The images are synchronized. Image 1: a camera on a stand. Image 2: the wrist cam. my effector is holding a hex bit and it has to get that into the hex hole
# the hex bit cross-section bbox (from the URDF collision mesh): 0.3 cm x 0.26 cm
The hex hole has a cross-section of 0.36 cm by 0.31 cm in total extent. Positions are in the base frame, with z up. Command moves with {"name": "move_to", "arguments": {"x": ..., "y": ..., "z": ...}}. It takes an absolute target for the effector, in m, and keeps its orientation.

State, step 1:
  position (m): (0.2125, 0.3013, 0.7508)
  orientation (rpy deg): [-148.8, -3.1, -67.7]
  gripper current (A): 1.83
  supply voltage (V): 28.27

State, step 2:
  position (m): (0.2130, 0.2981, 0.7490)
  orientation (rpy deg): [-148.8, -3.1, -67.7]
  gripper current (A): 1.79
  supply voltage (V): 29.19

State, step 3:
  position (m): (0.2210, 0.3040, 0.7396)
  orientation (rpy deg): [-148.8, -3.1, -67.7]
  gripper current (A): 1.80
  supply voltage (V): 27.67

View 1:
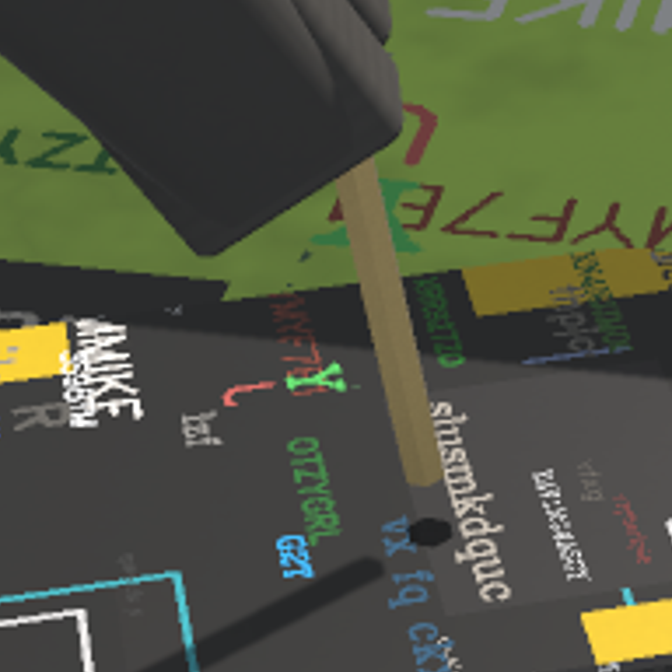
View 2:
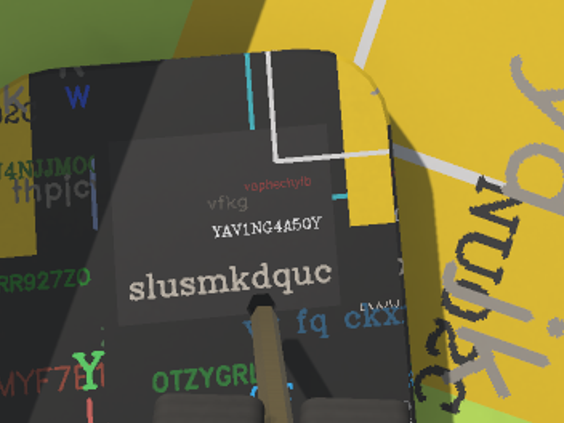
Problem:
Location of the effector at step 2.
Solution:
(0.2130, 0.2981, 0.7490)

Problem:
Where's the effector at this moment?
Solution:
(0.2210, 0.3040, 0.7396)

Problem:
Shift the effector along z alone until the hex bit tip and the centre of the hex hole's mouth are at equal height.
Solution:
{"name": "move_to", "arguments": {"x": 0.2210, "y": 0.3040, "z": 0.7345}}
